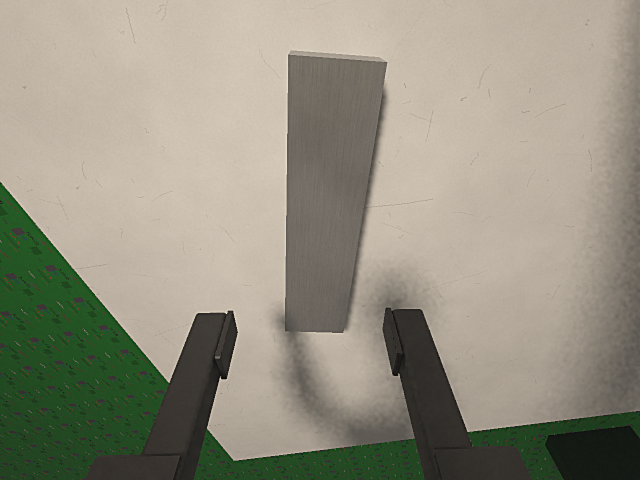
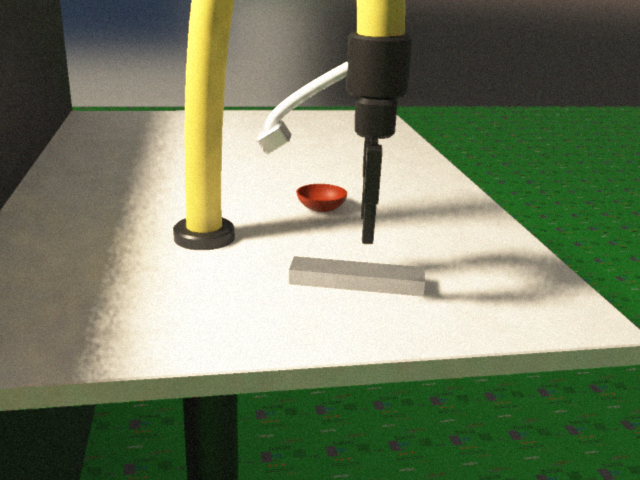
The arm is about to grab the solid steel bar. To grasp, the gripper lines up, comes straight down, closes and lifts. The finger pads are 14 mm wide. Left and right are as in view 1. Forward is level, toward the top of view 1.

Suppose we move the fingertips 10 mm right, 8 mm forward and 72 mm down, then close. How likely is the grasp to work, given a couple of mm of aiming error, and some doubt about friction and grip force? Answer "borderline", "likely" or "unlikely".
likely

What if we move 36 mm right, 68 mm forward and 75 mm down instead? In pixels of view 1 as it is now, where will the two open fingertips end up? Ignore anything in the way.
(315, 116) and (441, 115)

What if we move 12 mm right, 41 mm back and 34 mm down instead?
(276, 324) and (385, 322)

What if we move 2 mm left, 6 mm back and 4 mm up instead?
(232, 337) and (380, 334)

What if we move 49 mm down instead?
(252, 254) and (368, 252)
